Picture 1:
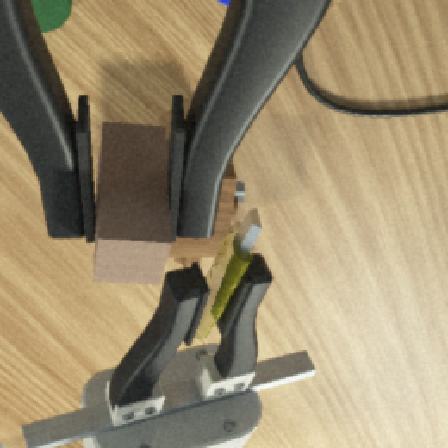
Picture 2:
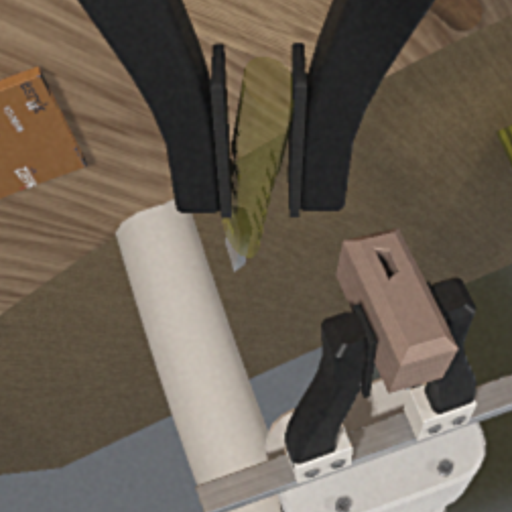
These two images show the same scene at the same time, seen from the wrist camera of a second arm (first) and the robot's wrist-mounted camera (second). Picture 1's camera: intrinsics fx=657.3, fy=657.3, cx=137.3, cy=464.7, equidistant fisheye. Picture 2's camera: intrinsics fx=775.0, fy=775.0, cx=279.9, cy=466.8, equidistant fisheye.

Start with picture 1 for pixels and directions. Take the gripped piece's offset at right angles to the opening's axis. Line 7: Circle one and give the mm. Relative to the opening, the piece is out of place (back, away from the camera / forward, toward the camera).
Back, away from the camera, 14.0 mm

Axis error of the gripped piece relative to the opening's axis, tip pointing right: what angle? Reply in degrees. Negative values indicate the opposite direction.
+4

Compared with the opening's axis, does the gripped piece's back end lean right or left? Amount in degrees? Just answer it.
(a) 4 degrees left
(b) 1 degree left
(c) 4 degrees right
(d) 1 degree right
a

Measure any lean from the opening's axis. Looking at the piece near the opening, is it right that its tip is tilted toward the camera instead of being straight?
No
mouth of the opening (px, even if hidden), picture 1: (127, 205)
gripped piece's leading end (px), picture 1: (255, 217)
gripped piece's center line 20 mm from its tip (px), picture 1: (228, 267)
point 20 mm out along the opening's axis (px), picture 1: (118, 258)
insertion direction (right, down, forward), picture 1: [0.12, -0.31, -0.94]
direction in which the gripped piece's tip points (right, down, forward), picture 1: [0.21, -0.35, -0.91]
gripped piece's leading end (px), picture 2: (235, 256)
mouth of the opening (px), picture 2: (387, 261)
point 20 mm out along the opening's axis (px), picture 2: (406, 202)
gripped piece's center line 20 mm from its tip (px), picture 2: (248, 194)
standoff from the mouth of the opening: 6.9 mm
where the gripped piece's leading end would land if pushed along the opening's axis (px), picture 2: (235, 275)
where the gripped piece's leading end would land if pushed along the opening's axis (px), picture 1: (263, 199)

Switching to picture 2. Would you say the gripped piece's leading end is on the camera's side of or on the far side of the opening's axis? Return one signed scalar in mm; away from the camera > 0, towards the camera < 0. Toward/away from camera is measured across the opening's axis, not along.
-9.3

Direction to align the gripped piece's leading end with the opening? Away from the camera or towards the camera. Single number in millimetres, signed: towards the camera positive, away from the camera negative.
-9.3
